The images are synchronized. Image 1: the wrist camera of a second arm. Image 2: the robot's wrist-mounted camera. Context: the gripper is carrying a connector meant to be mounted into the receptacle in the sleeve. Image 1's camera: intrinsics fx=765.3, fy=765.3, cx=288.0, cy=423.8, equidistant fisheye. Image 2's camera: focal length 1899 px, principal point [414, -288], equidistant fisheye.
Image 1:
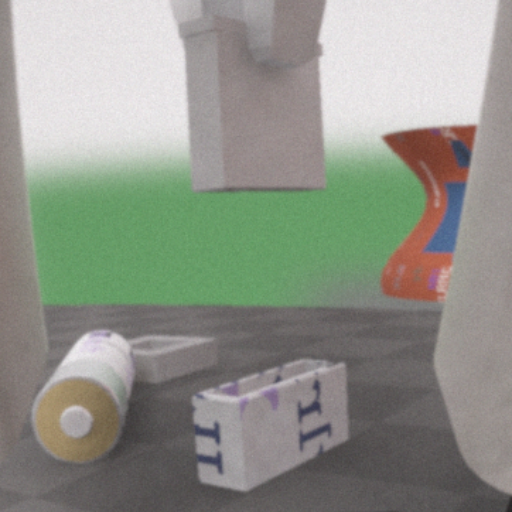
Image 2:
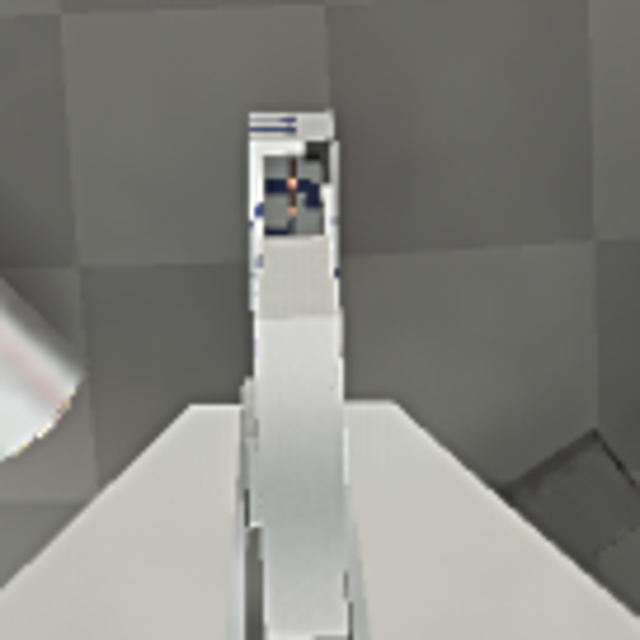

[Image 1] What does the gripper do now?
It's lined up and straight, so slide it straight in.
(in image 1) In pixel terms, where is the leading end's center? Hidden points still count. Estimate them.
[264, 190]
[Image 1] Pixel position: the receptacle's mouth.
[274, 377]
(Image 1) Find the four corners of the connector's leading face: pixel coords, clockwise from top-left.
[192, 193], [224, 189], [326, 189], [296, 191]
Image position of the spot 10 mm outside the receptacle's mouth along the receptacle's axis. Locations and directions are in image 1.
[270, 308]
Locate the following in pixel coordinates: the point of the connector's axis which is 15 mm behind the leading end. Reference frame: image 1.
[258, 86]
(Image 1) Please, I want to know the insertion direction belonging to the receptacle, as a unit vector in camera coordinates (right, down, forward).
[0.05, 0.96, 0.26]
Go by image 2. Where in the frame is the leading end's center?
[298, 373]
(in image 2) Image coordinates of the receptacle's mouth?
[294, 275]
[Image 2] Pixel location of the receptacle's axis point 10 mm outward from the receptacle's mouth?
[295, 308]
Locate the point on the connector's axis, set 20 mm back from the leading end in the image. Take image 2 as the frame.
[301, 468]
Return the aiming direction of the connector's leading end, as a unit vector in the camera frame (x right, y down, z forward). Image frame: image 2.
[-0.07, -0.01, 1.00]
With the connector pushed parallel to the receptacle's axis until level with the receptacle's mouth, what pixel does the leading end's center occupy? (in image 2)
[294, 275]
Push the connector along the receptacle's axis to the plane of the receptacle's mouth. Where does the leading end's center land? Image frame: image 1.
[274, 377]
